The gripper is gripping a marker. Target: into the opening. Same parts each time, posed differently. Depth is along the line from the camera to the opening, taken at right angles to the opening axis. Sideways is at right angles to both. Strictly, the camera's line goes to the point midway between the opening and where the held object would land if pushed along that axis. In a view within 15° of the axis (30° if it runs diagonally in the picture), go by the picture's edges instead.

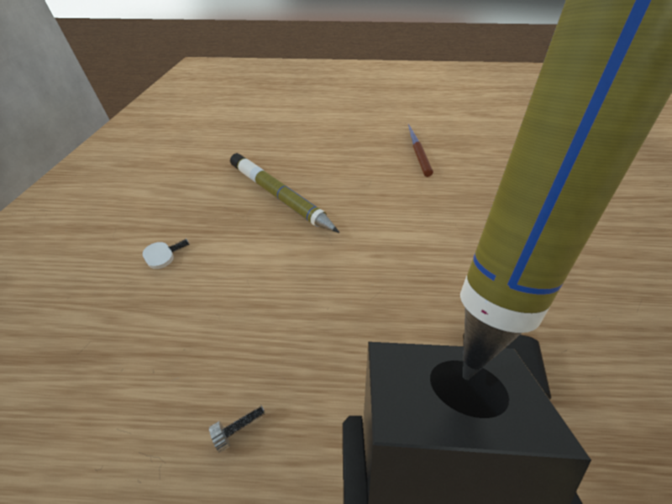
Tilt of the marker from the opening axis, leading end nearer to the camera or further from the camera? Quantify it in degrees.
6° further

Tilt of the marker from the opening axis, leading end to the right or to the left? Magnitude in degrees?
8° left
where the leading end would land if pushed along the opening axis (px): (465, 378)
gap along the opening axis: 0.0003 m

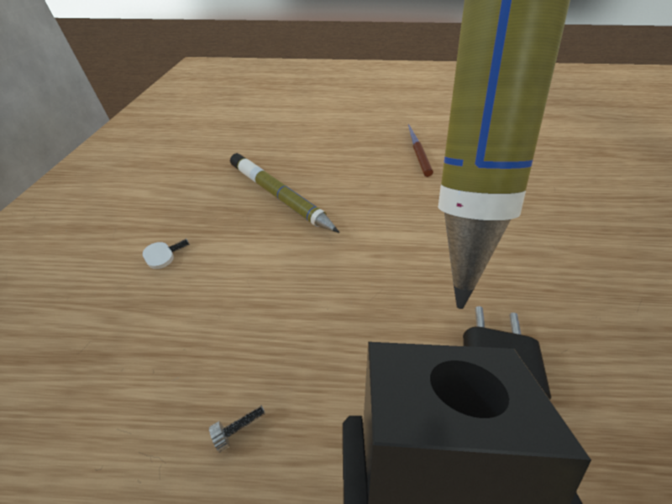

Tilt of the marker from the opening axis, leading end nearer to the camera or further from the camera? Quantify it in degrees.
0°

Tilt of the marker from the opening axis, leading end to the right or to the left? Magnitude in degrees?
1° right
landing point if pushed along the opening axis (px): (448, 368)
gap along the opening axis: 0.0156 m

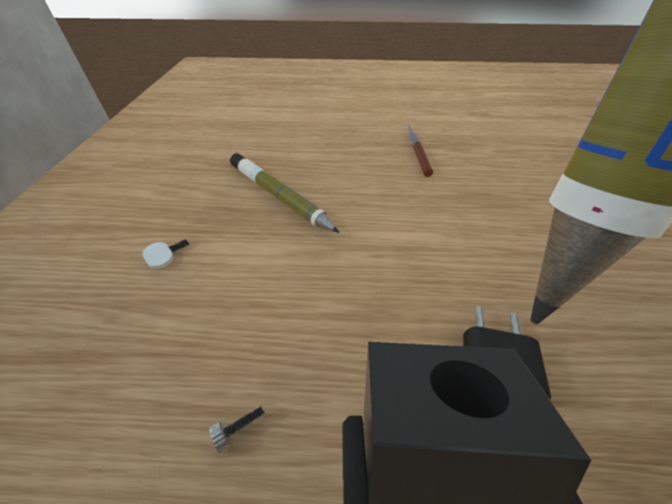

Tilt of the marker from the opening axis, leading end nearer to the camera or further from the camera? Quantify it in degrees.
2° further

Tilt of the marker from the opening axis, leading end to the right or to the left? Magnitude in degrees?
11° left
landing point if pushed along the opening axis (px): (510, 400)
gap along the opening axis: 0.0182 m
